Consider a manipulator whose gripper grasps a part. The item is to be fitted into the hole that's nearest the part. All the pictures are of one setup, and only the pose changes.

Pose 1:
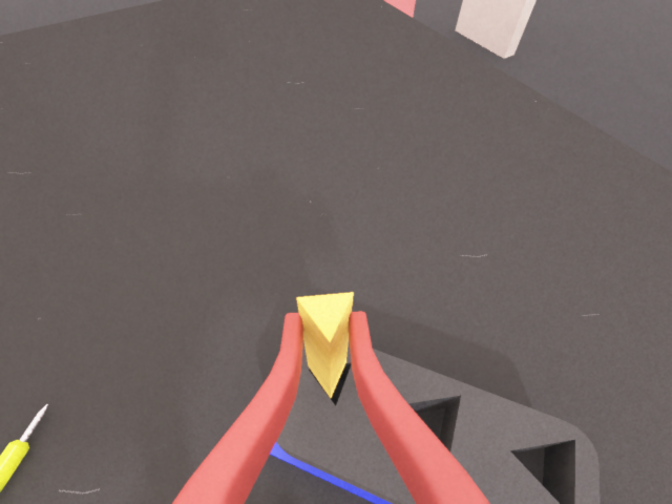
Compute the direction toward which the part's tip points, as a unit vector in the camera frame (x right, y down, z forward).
[-0.01, 0.57, 0.82]

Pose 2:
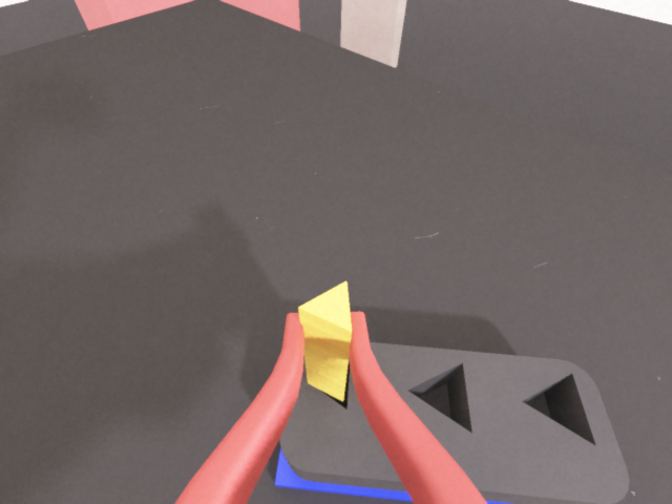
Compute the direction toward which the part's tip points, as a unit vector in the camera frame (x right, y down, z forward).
[-0.02, 0.62, 0.78]

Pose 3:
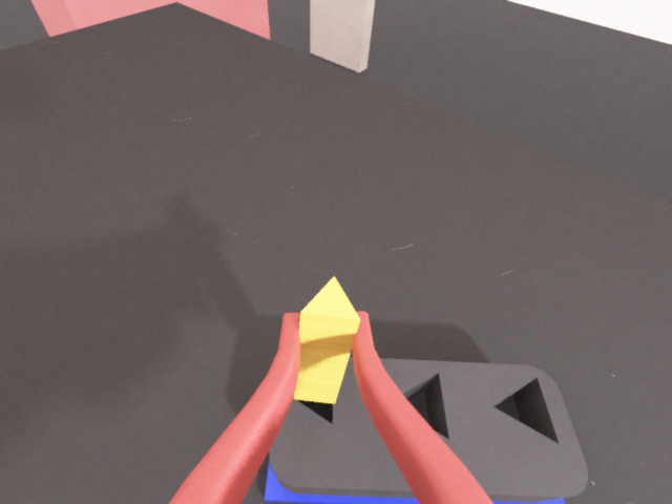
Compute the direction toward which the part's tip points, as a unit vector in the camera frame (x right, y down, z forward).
[-0.11, 0.67, 0.73]

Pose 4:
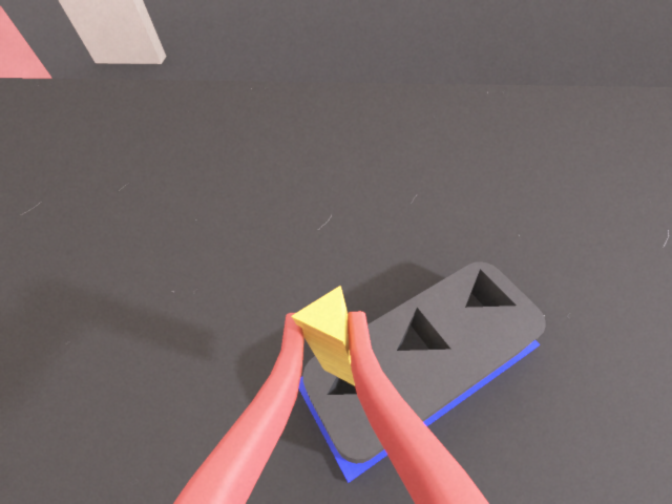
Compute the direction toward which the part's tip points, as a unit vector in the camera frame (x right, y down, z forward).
[0.12, 0.51, 0.85]

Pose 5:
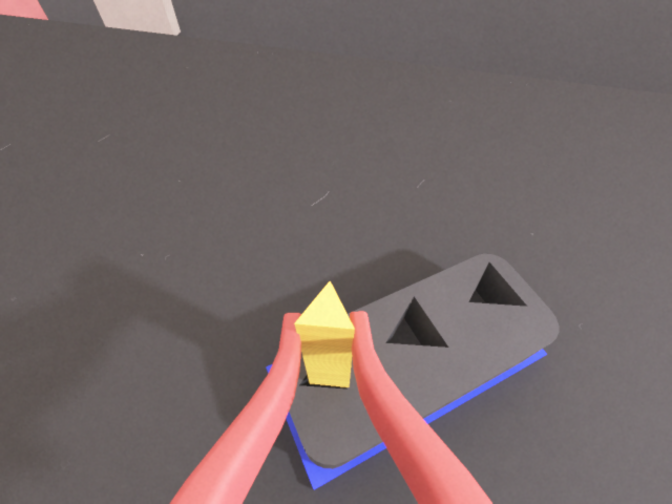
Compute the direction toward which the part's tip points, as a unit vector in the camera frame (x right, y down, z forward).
[0.01, 0.56, 0.83]

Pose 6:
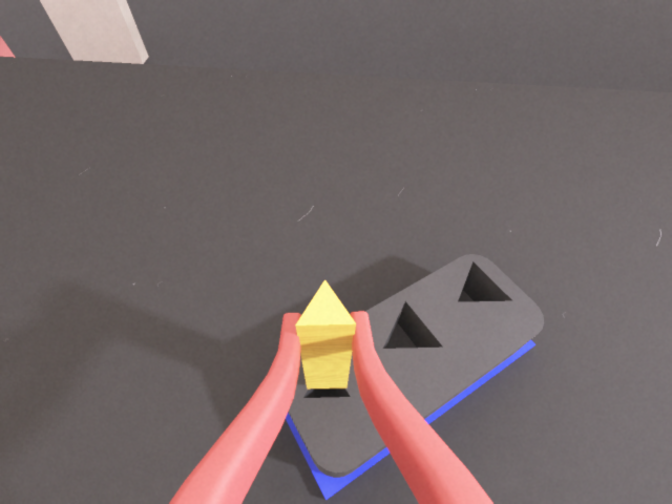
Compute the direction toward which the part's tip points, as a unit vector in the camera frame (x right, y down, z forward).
[-0.01, 0.58, 0.82]

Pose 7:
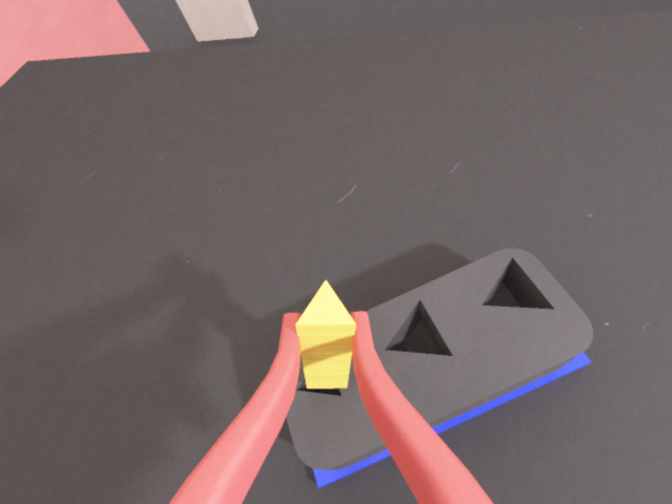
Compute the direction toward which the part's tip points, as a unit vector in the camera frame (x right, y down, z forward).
[-0.01, 0.58, 0.82]

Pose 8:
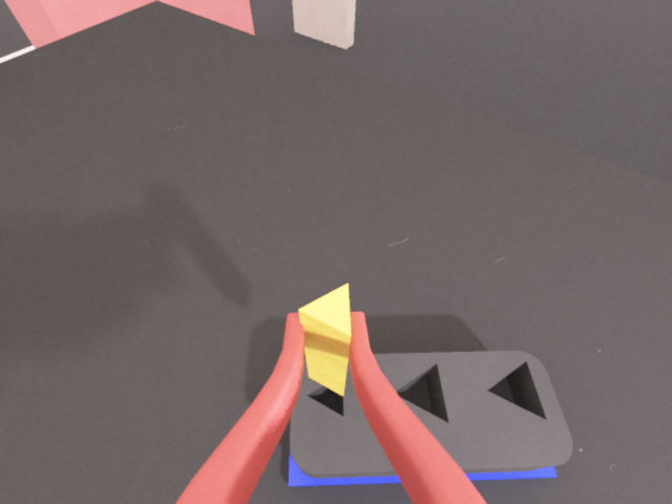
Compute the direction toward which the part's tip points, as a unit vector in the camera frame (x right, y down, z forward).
[-0.01, 0.58, 0.82]
